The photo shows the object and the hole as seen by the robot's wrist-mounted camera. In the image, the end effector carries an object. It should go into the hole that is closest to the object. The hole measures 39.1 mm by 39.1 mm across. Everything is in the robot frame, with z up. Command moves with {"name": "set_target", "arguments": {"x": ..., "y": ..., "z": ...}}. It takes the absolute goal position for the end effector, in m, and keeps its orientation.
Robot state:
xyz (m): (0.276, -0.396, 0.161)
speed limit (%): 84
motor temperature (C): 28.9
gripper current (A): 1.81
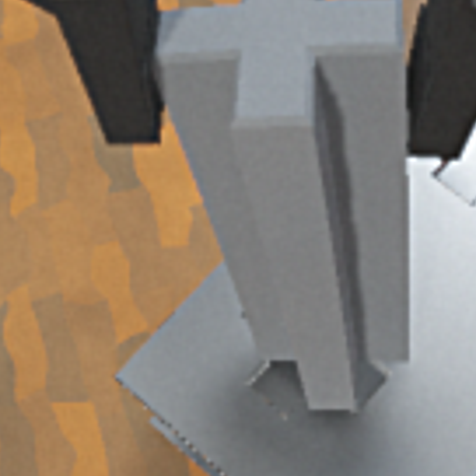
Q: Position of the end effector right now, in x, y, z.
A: (0.276, -0.396, 0.161)
